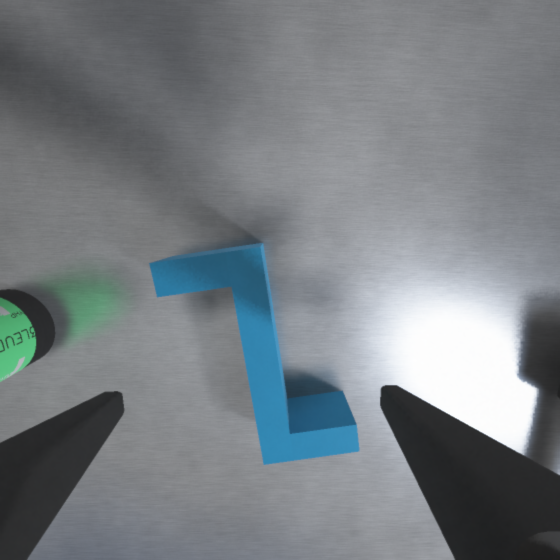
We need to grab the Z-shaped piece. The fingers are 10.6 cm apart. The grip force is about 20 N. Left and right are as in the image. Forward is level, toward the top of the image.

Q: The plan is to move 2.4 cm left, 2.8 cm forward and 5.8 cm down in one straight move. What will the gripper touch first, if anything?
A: Nothing

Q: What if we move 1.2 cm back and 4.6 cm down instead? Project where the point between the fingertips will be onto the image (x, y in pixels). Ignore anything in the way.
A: (259, 370)

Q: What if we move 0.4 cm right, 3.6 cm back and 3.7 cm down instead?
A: (266, 417)
